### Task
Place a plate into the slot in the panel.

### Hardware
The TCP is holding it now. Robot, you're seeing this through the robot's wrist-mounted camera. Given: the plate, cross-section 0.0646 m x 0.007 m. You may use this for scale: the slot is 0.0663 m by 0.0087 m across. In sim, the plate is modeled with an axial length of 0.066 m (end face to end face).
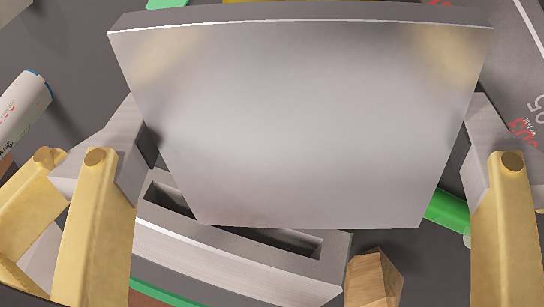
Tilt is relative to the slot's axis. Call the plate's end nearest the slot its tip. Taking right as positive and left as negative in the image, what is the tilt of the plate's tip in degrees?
17°
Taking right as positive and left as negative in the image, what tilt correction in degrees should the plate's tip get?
-17°
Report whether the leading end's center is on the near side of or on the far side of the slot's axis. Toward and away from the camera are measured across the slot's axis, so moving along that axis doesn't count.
Near side
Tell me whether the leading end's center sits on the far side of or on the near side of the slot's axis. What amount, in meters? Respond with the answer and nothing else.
Near side, 0.0016 m
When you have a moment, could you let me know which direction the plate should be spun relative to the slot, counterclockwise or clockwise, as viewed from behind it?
Clockwise
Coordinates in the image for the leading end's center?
[307, 218]
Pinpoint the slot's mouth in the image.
[232, 221]
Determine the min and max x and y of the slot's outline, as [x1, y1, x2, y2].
[142, 179, 323, 260]
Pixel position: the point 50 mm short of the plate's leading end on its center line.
[297, 85]
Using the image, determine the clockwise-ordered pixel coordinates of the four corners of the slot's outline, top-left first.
[152, 179], [323, 239], [319, 260], [142, 198]
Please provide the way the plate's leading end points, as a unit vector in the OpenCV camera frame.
[0.01, 0.69, 0.73]
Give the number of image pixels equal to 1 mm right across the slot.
2.8
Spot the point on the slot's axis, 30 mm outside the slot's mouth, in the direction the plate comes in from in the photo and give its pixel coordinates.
[240, 178]
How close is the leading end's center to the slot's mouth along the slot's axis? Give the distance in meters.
0.0246 m
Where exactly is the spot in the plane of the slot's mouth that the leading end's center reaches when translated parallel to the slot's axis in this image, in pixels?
[290, 247]
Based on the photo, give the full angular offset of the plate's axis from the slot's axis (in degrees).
17 degrees
